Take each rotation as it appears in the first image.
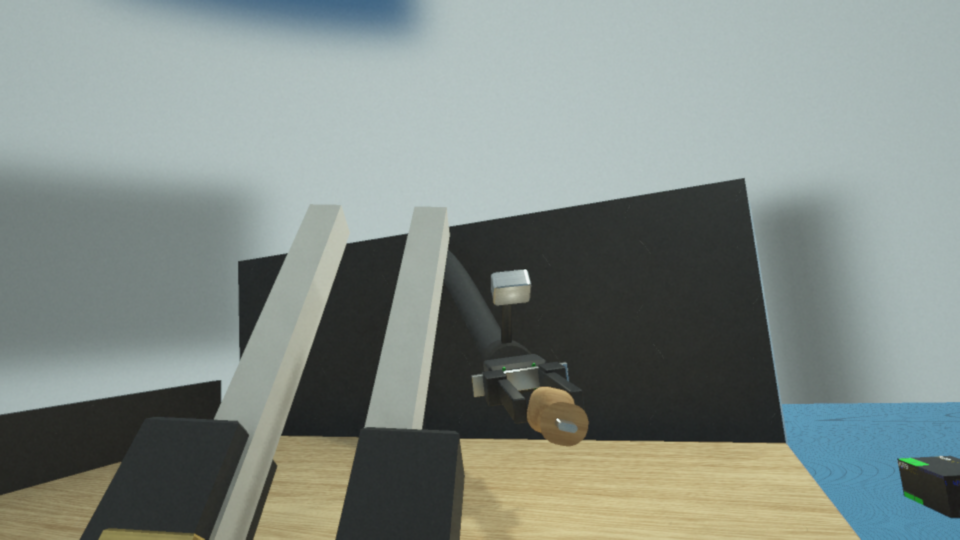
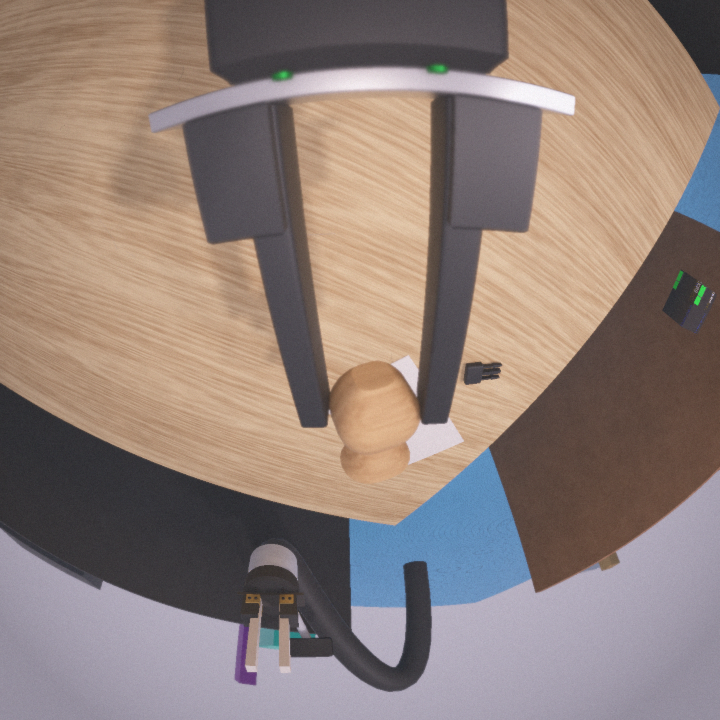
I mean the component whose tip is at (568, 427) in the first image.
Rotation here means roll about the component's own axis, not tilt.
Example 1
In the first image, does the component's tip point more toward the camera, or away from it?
Toward
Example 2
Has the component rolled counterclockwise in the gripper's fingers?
No
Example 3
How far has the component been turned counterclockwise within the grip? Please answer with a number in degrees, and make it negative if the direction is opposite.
-20
